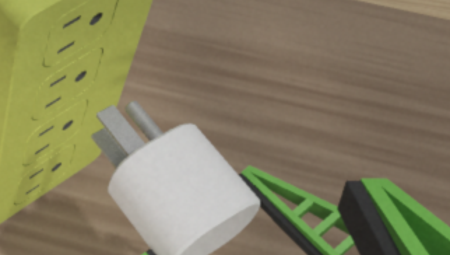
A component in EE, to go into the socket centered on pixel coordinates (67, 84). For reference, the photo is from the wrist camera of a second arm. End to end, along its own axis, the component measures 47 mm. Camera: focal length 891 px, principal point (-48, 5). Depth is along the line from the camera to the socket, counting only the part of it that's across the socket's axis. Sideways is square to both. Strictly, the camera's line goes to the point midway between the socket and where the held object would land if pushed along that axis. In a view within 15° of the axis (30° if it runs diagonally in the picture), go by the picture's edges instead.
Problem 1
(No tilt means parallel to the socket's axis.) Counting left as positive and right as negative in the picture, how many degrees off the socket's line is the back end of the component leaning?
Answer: 4.4°
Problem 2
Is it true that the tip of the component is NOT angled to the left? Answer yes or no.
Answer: yes
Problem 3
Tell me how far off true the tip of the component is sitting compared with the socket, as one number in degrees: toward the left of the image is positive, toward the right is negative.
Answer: -4.4°
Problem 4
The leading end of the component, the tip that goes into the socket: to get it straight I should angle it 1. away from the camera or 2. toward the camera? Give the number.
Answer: 2
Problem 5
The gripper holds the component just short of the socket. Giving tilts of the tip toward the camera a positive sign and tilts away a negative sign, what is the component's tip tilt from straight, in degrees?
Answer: -3.0°
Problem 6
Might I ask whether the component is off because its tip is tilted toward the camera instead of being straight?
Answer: No
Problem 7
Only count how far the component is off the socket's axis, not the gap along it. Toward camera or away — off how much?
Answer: 9.9 mm toward the camera.
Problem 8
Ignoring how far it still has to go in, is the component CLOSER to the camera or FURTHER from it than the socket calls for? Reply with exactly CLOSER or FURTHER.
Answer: CLOSER
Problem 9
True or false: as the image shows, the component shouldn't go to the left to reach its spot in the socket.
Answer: False
